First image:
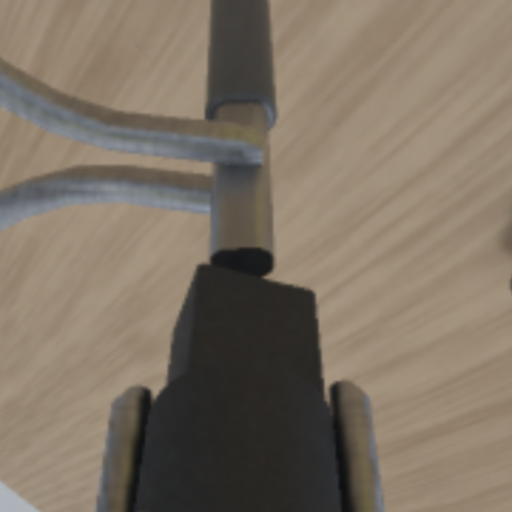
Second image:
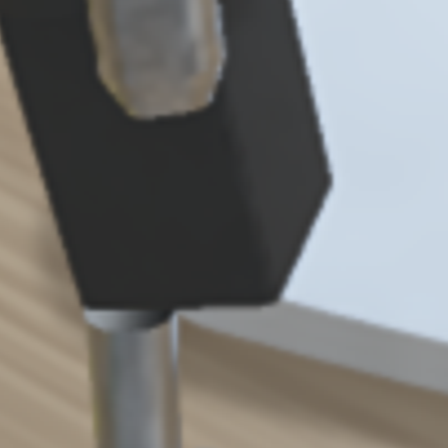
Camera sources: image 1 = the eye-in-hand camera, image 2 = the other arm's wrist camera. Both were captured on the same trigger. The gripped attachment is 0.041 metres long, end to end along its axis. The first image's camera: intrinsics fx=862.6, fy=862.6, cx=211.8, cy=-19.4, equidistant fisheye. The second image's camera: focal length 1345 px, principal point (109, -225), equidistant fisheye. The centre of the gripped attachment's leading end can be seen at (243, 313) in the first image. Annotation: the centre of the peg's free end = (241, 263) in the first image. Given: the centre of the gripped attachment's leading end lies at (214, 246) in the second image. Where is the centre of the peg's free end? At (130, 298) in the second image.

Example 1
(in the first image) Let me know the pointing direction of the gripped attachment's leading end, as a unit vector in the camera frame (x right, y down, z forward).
[0.04, -0.29, 0.96]
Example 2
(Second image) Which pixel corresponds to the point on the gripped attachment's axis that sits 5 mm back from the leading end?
(191, 163)
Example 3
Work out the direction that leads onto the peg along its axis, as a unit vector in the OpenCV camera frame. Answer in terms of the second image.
[0.06, 0.99, 0.13]
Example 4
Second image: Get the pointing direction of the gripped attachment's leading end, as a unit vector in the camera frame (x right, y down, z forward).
[0.25, 0.96, 0.13]
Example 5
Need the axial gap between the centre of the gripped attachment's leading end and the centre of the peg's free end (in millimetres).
3.0 mm
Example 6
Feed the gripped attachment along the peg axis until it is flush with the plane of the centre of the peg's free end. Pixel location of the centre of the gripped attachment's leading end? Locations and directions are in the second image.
(215, 295)
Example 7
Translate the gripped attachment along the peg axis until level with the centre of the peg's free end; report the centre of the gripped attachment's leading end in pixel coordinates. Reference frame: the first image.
(242, 291)
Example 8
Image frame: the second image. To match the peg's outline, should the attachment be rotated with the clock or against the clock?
against
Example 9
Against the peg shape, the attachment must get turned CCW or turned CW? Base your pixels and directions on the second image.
CCW
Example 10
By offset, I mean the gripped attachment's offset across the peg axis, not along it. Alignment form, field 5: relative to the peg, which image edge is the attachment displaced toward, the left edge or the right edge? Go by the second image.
Right edge
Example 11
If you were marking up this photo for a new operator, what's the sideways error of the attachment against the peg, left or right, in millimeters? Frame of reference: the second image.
Right, 4.5 mm
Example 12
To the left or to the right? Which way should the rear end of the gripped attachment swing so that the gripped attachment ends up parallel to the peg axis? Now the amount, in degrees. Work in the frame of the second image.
right, 11 deg
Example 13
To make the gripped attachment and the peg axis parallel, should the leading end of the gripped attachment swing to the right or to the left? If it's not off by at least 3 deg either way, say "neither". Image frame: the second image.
left
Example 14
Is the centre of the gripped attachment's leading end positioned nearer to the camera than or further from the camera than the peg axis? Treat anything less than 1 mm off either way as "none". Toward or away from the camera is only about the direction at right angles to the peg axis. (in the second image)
none
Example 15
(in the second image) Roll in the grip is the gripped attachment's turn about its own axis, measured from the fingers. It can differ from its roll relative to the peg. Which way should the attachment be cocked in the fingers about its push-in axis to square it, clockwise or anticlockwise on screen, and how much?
anticlockwise, 20°
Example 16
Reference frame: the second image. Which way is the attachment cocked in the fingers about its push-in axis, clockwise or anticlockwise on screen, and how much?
clockwise, 20°
